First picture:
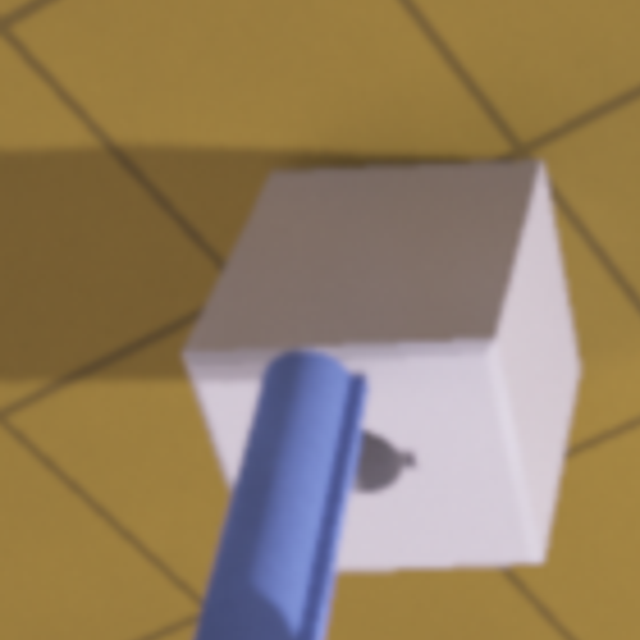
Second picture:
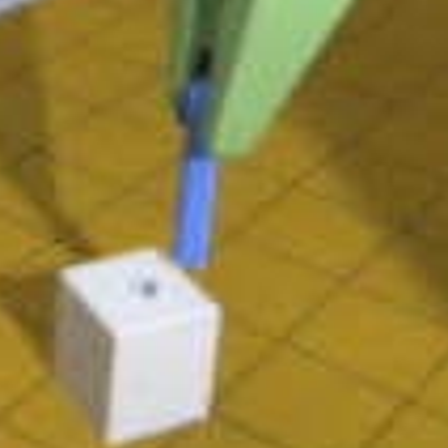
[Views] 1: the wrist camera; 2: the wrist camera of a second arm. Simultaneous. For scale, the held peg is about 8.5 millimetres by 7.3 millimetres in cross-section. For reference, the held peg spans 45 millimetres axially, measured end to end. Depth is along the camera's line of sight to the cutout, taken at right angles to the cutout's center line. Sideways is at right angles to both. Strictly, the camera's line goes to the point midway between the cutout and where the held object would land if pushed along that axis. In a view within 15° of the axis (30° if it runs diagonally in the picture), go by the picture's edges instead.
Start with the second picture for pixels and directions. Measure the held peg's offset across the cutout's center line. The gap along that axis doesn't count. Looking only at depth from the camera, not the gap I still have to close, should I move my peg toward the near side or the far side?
Toward the near side.
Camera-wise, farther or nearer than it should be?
Farther
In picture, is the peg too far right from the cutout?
Yes
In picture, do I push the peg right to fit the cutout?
No
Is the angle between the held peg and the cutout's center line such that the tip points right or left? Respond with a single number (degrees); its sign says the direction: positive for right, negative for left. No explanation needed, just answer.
1
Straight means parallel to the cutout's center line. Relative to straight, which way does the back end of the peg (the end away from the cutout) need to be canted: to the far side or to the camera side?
Far side
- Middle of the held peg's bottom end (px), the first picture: (309, 380)
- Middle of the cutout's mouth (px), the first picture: (359, 461)
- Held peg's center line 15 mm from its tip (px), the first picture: (279, 511)
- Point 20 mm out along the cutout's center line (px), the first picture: (304, 627)
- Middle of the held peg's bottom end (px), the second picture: (188, 256)
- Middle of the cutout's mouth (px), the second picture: (140, 285)
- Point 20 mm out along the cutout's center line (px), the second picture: (148, 208)
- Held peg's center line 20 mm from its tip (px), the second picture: (196, 184)
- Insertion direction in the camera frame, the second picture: [-0.05, 0.89, 0.46]
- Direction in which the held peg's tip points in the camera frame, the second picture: [-0.03, 0.84, 0.54]
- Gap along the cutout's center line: 4.1 mm
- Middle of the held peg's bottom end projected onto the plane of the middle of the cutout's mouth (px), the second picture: (187, 271)
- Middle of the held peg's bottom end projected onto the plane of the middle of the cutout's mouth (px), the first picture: (321, 349)
